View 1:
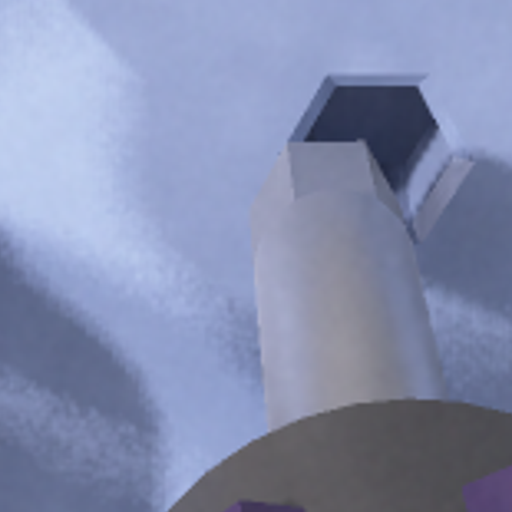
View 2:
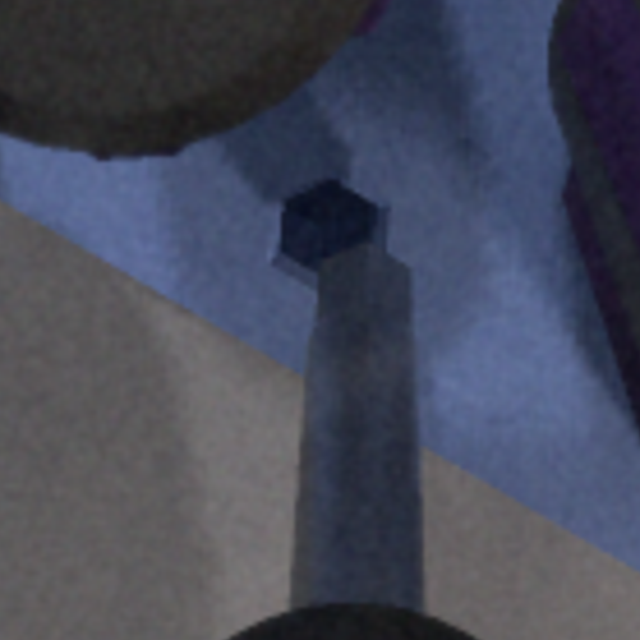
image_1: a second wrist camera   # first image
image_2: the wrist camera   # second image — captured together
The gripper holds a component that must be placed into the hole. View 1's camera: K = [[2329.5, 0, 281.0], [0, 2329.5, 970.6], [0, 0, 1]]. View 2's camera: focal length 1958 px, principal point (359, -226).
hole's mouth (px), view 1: (375, 161)
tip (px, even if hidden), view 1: (324, 205)
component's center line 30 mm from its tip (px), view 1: (360, 427)
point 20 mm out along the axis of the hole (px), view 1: (386, 308)
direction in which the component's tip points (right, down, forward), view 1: [-0.04, -0.60, 0.80]
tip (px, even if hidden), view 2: (363, 285)
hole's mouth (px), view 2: (328, 234)
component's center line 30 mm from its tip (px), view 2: (358, 517)
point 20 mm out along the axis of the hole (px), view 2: (338, 361)
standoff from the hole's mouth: 5.9 mm
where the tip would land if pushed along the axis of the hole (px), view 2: (359, 249)
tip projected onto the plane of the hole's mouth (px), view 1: (323, 165)
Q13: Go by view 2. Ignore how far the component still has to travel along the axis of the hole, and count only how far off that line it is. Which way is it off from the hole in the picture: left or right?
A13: Right
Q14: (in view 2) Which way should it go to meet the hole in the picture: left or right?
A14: Left
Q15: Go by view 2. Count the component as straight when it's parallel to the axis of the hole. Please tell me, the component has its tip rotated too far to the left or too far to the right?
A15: Too far to the right.
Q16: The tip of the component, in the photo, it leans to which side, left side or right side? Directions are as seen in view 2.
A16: right
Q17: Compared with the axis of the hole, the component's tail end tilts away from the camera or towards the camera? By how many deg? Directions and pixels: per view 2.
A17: away, 1°
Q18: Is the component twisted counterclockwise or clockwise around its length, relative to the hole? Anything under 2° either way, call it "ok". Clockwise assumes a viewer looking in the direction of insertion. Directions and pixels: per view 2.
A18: ok
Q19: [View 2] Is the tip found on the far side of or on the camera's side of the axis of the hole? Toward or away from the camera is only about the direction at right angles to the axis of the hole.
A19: far side
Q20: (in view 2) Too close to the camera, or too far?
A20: Too far.
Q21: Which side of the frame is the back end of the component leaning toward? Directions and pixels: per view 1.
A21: Right
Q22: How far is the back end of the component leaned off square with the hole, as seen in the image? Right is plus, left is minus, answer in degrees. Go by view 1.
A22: 3°
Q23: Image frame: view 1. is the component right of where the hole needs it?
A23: no
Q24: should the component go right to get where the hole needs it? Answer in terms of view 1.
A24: yes
